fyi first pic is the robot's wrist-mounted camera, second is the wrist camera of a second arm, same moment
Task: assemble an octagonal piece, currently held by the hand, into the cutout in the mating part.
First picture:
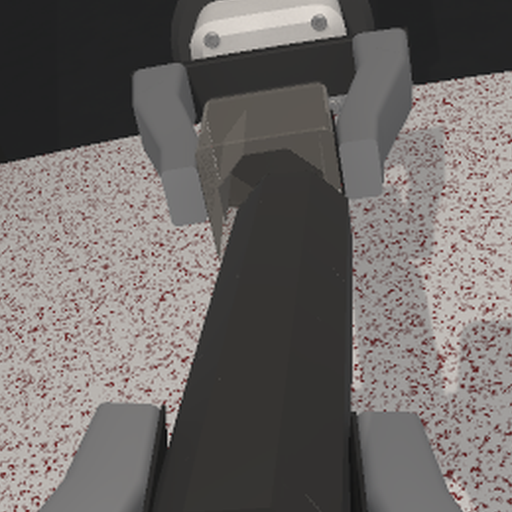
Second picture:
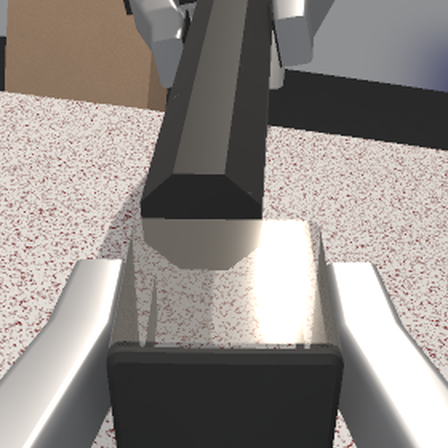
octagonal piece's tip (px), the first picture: (295, 224)
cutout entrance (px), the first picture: (274, 199)
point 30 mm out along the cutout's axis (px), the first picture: (274, 261)
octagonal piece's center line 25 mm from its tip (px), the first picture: (288, 273)
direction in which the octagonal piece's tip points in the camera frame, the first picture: [0.04, -0.47, 0.88]
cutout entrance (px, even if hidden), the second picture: (225, 294)
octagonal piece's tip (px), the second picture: (201, 224)
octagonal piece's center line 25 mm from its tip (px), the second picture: (211, 157)
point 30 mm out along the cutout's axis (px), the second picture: (226, 209)
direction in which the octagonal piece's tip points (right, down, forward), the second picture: [-0.04, 0.56, -0.83]
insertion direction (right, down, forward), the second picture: [0.02, 0.48, -0.88]
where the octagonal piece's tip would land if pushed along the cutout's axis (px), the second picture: (197, 282)
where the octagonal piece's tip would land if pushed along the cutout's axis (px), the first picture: (293, 186)
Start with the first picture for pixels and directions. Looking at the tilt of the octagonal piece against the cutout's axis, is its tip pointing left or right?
right
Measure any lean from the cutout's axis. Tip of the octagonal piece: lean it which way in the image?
Left
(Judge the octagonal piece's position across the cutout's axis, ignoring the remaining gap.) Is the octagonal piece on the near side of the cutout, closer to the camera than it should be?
Yes
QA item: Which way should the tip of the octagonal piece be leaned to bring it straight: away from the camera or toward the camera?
The tip should be leaned 5° toward the camera.
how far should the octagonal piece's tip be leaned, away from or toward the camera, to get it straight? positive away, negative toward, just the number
-5°
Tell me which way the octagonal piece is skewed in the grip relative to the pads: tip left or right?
right
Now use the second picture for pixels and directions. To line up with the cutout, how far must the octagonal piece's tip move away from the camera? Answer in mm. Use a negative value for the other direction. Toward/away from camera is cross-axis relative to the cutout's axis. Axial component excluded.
2.4
